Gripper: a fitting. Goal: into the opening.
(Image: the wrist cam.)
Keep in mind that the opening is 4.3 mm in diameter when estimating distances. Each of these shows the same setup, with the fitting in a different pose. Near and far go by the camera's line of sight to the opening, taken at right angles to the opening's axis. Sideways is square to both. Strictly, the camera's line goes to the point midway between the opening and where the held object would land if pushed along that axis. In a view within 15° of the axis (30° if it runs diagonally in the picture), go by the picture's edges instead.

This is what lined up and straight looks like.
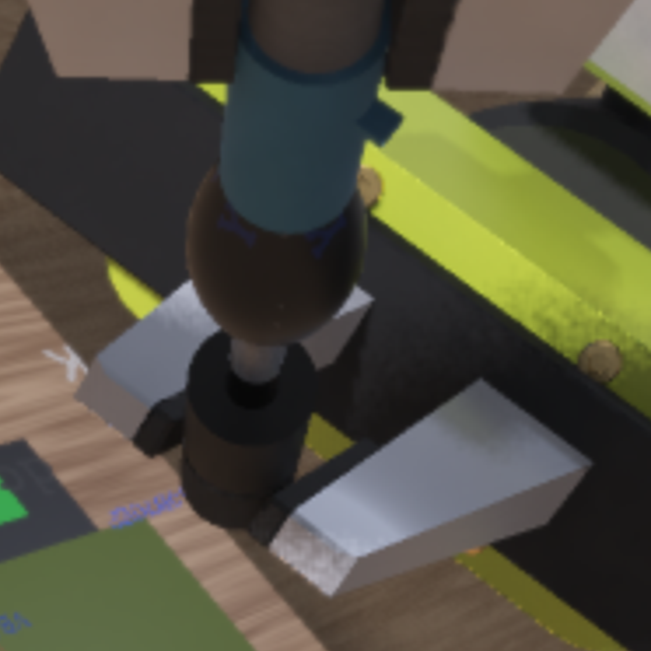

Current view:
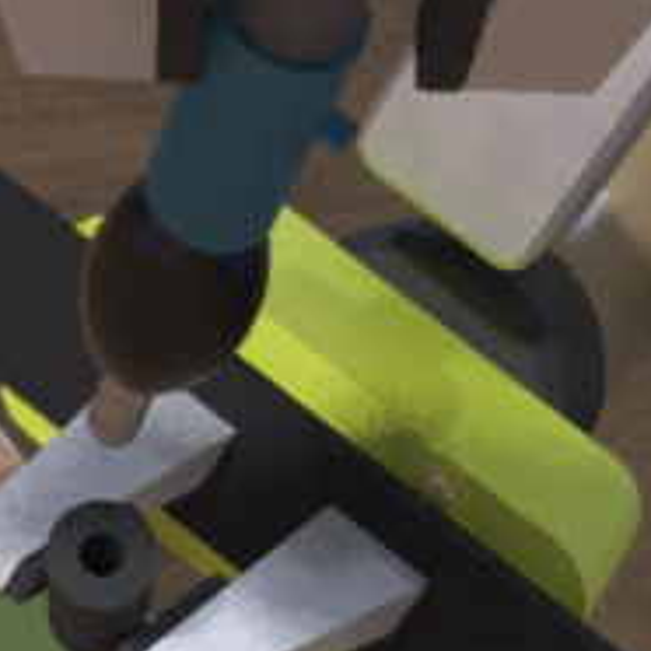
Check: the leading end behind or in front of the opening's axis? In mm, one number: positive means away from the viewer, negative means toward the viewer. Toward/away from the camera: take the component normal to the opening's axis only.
1.0

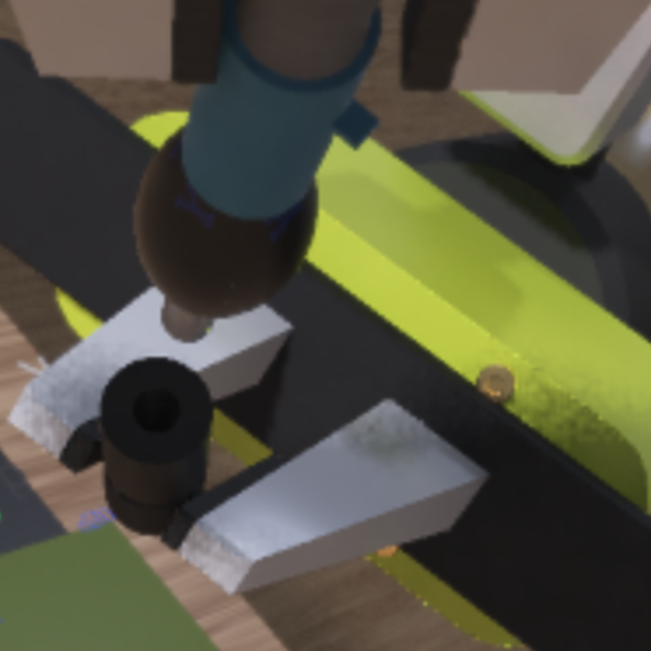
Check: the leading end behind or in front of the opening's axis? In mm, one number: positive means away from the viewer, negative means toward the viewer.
-2.5

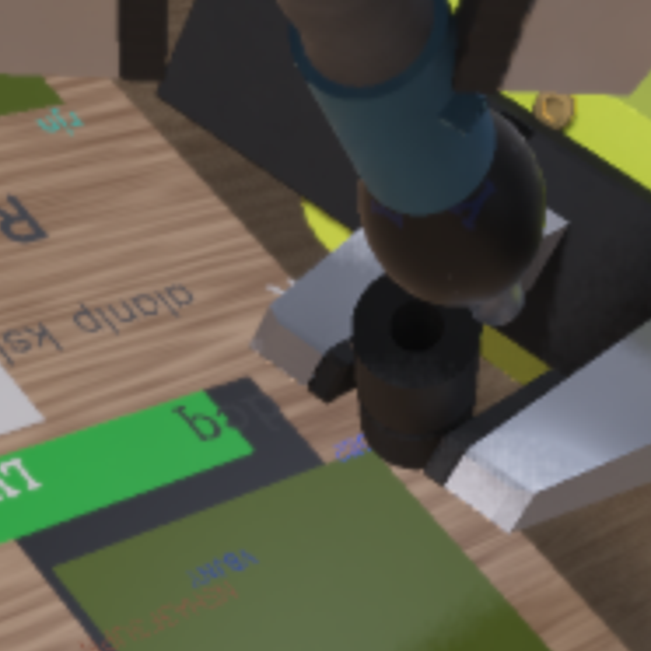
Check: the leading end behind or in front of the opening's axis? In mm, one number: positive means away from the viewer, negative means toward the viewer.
-0.3

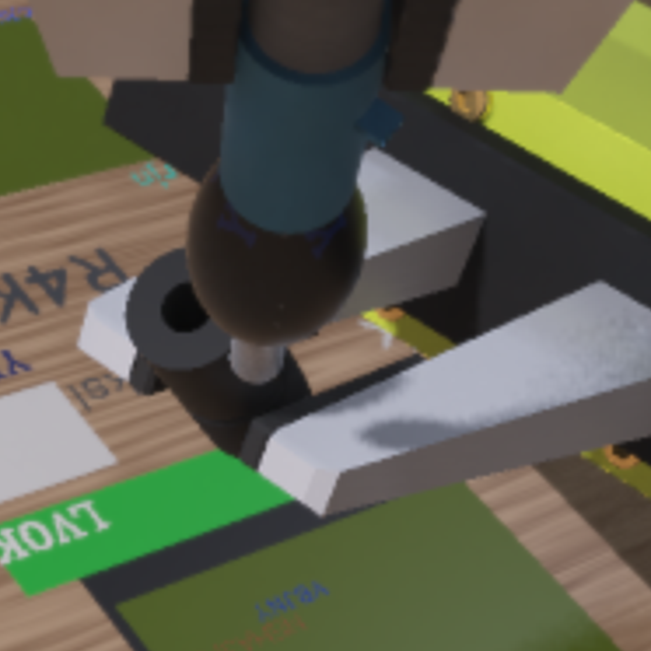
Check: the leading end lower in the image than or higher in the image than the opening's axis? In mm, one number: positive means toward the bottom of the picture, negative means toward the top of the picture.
6.0

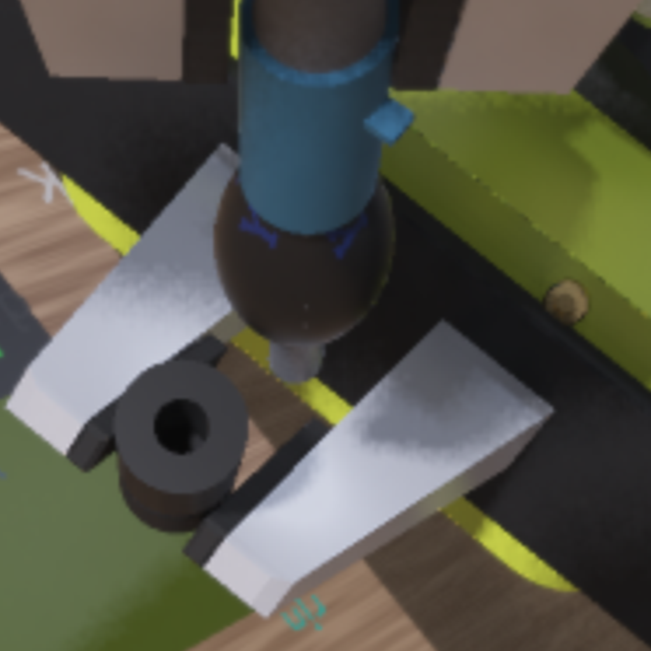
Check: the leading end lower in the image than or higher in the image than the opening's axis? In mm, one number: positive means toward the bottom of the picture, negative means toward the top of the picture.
-4.7

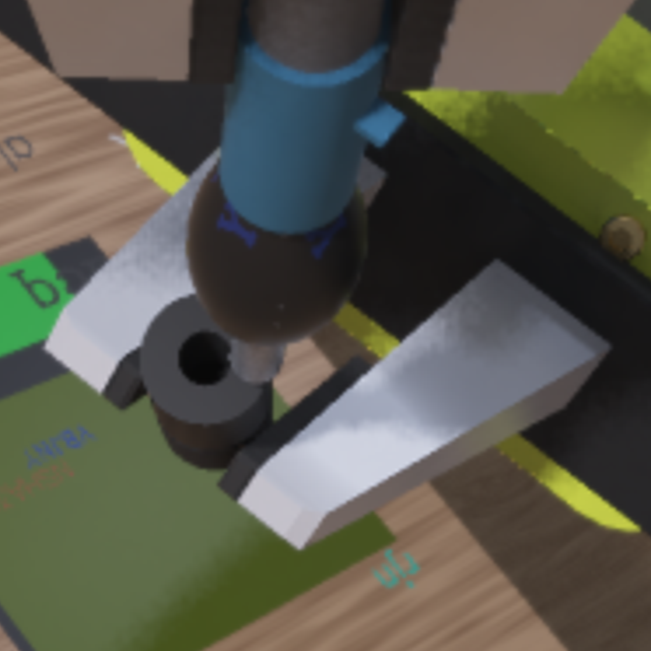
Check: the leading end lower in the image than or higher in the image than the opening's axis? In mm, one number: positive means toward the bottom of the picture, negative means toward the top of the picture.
1.1

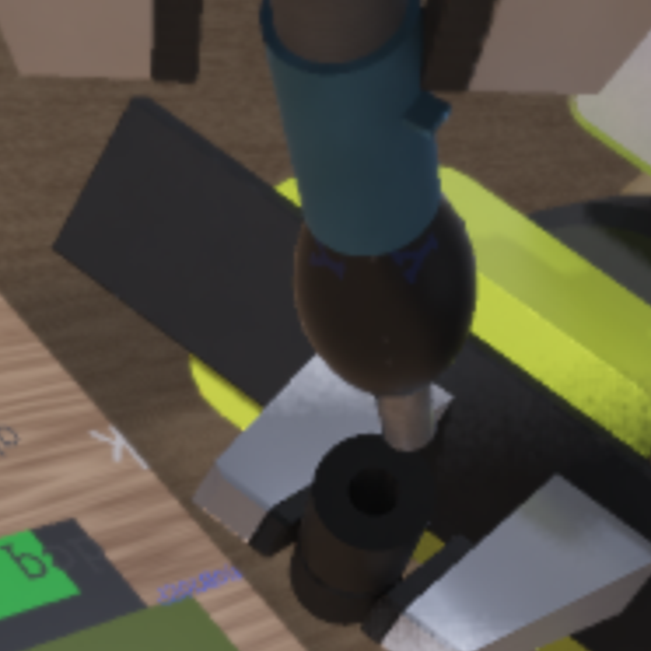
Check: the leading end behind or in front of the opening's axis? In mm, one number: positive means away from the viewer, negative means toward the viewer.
-0.2
